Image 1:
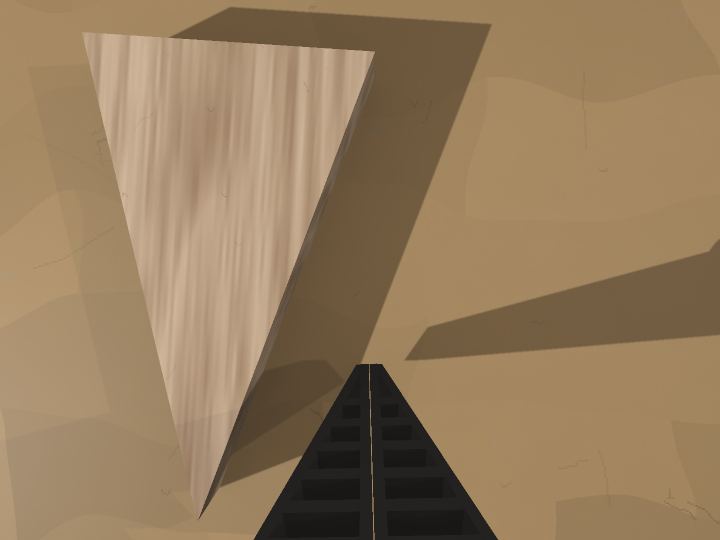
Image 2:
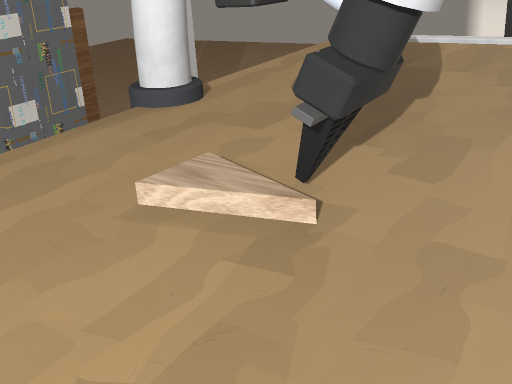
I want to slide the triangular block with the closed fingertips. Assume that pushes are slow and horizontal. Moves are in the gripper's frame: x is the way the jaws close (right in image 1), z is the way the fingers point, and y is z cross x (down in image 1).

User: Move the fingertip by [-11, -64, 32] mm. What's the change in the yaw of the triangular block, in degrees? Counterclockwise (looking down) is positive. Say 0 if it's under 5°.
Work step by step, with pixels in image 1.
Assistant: The push goes from [369, 374] to [323, 121].
In image 1, it goes mostly up.
The center of mass is at [227, 209].
The push's line passes right of the center of mass.
Pushing up, right of the center of mass, turns it counterclockwise.
Answer: 13
